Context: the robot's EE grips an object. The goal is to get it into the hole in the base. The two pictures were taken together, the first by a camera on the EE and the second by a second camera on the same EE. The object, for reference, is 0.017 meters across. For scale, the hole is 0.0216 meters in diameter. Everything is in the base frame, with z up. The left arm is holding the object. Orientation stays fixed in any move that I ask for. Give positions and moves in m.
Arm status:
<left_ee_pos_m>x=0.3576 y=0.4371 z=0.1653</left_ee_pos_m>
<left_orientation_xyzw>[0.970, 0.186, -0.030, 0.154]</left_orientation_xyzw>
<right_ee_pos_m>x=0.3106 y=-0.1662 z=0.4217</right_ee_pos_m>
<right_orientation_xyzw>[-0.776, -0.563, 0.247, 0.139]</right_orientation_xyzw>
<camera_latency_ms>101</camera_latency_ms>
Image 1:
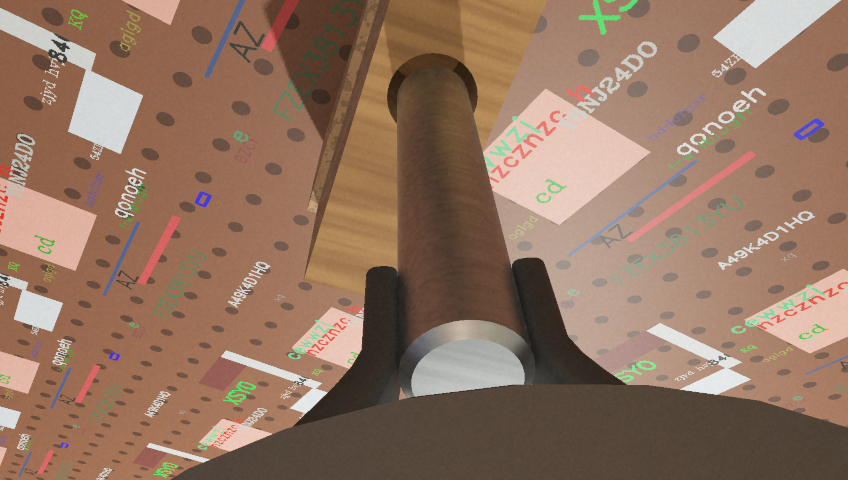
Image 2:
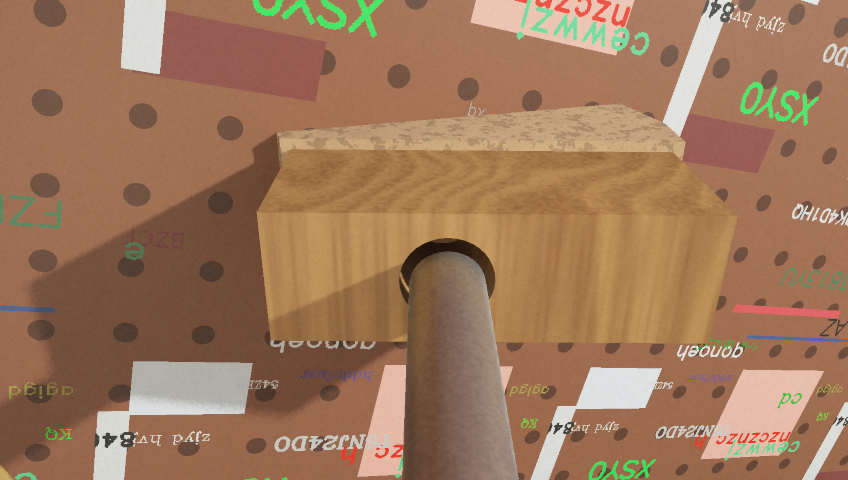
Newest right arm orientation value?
[-0.776, -0.563, 0.247, 0.139]
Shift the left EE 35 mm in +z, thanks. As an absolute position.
x=0.3576 y=0.4371 z=0.2003
